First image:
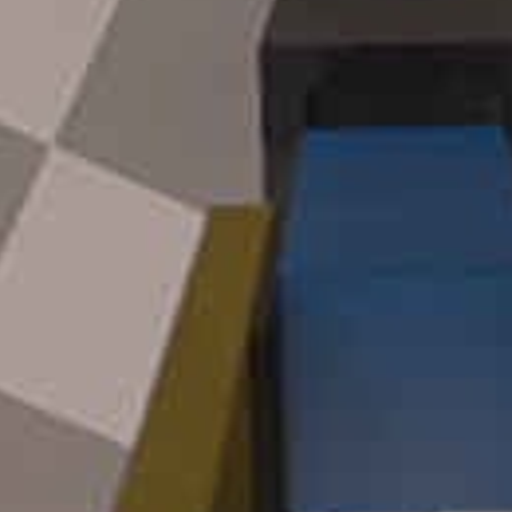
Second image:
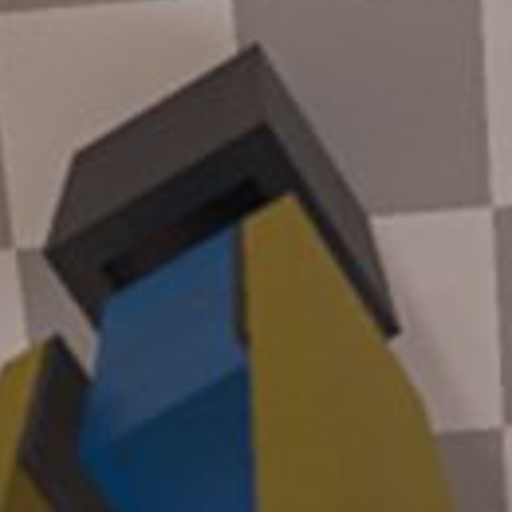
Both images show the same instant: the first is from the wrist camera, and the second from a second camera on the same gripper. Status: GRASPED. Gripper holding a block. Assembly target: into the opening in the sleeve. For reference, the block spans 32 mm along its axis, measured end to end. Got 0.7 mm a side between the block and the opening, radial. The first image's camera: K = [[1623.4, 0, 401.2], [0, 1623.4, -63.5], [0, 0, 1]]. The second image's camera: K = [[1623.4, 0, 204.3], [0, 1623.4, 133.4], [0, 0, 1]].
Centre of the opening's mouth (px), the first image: (409, 186)
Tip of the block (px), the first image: (405, 223)
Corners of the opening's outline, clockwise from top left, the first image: (305, 90), (509, 85), (510, 279), (311, 284)
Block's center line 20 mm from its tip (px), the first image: (408, 321)
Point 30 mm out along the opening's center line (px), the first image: (415, 324)
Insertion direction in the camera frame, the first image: [-0.01, -0.17, 0.99]
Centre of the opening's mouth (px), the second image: (223, 293)
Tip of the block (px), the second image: (227, 327)
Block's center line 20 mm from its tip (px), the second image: (229, 421)
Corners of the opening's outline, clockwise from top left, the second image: (97, 266), (252, 174), (347, 320), (194, 408)
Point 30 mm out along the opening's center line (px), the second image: (224, 427)
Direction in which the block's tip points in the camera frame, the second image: [0.01, -0.26, 0.97]
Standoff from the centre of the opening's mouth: 9 mm
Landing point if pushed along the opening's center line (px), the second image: (226, 290)
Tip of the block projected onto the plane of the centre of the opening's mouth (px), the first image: (403, 186)
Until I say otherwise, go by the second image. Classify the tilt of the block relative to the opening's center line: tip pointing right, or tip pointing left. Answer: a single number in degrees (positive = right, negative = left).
0.0
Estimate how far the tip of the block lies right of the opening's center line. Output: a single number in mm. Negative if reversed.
0
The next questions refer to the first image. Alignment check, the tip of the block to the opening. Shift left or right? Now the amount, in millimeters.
0 mm
